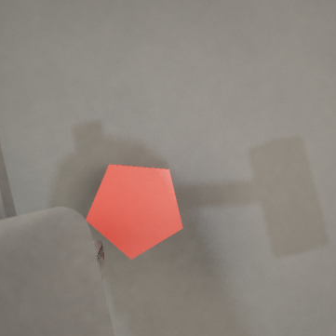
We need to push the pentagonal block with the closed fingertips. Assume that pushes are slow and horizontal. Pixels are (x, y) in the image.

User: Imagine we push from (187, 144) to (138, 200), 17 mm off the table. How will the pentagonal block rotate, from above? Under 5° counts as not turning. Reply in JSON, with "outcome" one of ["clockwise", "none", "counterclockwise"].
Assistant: {"outcome": "none"}
